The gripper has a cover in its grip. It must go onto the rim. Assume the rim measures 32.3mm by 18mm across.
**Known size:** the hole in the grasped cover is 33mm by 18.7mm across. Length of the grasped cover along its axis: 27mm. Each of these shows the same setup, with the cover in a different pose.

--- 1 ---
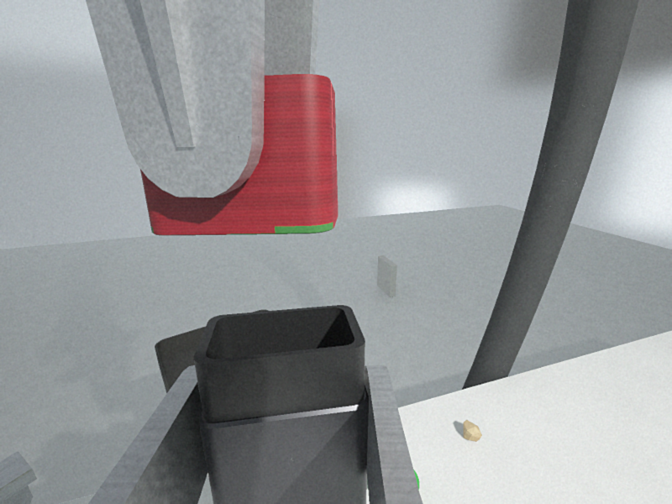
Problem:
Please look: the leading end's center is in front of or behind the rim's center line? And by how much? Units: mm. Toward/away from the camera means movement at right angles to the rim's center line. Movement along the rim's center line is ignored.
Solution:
Behind, 12 mm
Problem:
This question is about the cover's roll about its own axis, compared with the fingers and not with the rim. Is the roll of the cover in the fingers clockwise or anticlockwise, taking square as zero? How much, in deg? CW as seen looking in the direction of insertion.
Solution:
Anticlockwise, 8°
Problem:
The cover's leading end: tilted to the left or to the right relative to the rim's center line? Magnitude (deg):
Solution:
0°
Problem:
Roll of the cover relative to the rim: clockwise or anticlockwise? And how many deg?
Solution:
Clockwise, 13°

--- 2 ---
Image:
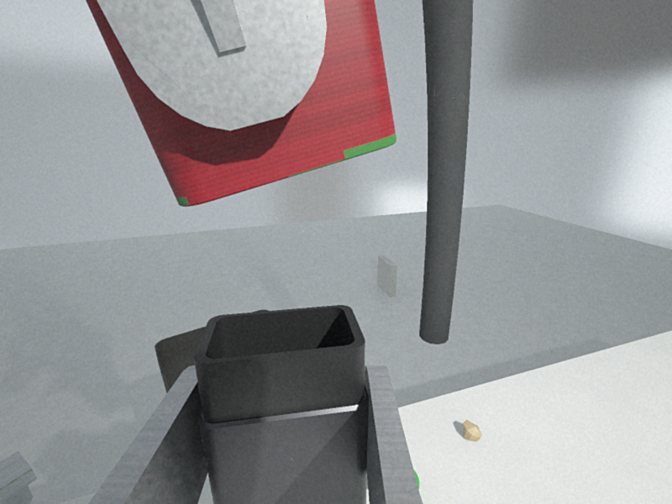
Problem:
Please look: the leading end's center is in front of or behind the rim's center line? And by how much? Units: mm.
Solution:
0 mm
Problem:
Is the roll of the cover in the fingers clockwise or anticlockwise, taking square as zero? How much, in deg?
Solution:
Anticlockwise, 8°
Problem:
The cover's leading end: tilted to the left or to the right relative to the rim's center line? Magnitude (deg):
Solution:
Right, 14°
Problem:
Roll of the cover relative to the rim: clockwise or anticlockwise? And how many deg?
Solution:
Anticlockwise, 8°

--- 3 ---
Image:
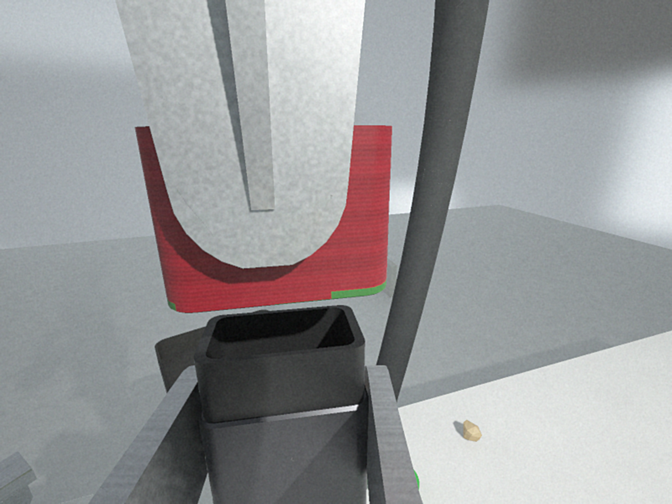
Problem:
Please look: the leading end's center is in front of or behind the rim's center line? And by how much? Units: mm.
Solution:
In front, 2 mm
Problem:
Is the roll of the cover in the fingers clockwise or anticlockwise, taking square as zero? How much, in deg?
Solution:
Anticlockwise, 1°
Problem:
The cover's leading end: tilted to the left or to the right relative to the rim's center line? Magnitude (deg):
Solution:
0°
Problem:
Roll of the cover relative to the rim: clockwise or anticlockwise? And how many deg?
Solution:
Anticlockwise, 2°

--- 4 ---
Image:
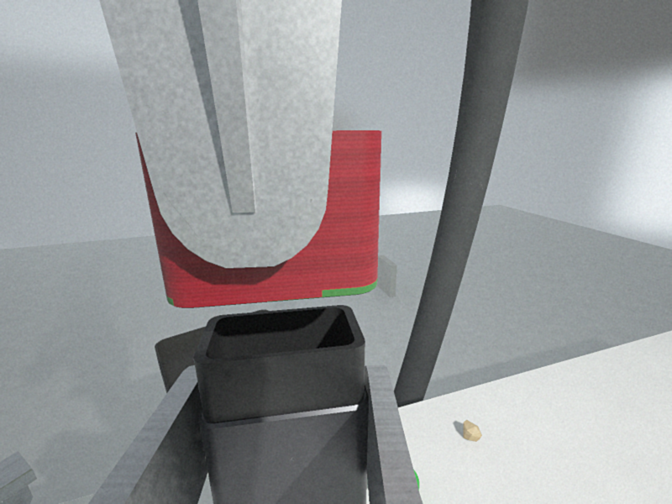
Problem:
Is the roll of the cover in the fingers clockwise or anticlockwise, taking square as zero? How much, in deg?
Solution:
Anticlockwise, 5°
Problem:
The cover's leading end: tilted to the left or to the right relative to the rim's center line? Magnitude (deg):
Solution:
0°
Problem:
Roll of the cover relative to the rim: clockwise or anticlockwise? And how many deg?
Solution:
0°

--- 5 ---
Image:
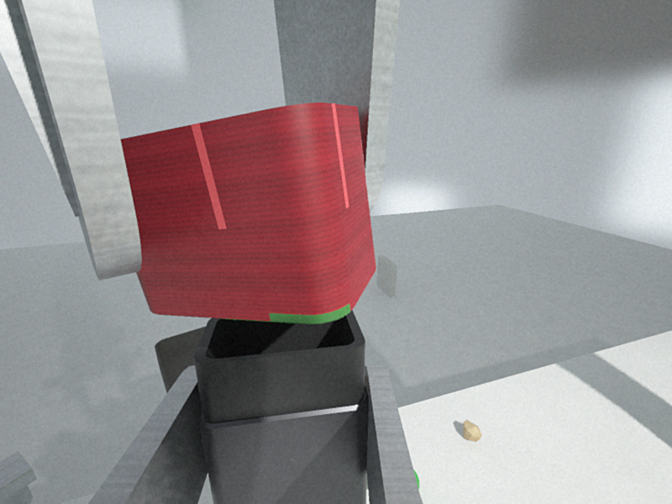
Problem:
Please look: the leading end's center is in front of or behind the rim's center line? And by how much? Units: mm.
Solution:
In front, 7 mm
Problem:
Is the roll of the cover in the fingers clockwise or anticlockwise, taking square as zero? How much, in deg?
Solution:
Anticlockwise, 31°
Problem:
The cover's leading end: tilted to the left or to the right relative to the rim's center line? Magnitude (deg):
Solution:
Right, 8°
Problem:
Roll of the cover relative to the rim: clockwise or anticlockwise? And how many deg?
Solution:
Clockwise, 29°

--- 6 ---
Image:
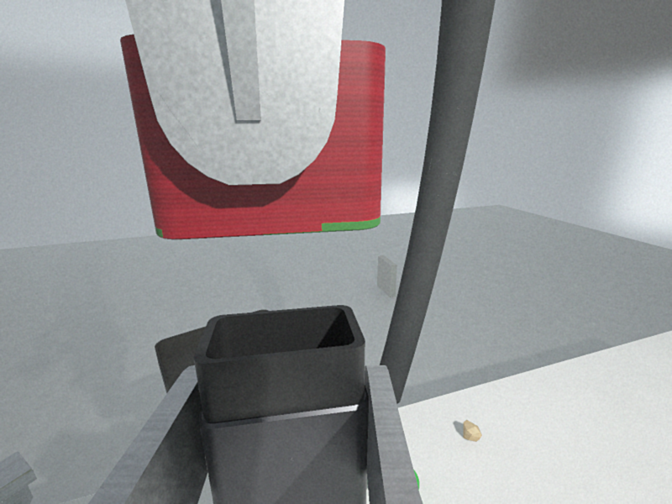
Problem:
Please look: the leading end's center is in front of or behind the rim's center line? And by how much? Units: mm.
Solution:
0 mm
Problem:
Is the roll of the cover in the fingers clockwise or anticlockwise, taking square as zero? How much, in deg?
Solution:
0°
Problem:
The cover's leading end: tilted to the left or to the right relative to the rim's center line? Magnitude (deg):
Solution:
0°
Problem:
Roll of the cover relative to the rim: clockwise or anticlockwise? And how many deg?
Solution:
0°

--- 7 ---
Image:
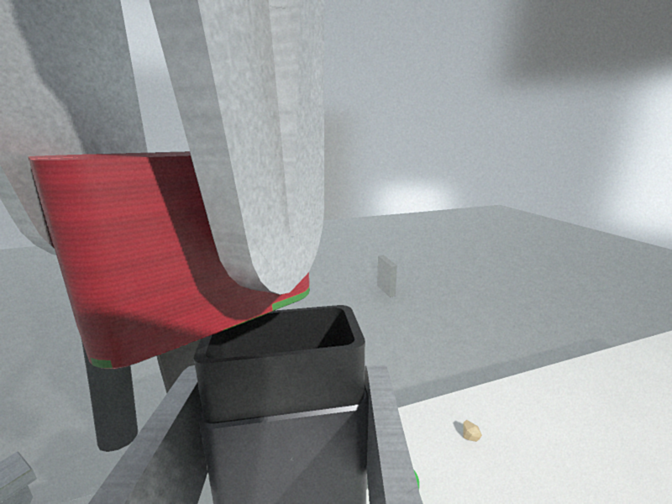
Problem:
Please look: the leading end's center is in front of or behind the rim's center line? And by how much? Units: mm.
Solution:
In front, 2 mm
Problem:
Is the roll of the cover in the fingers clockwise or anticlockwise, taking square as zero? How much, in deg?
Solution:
Clockwise, 27°
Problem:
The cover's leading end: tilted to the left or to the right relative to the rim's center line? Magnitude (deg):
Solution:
0°
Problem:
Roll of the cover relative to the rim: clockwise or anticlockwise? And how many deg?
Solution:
Anticlockwise, 33°

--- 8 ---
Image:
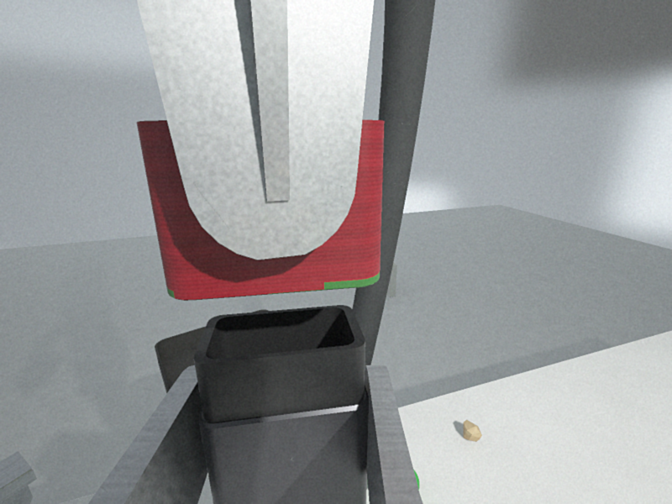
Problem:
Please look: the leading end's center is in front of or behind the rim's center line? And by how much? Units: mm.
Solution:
0 mm
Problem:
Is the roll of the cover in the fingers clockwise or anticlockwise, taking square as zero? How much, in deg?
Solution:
Clockwise, 9°
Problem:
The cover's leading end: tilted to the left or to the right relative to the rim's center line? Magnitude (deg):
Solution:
0°
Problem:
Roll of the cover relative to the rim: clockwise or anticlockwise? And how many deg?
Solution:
0°
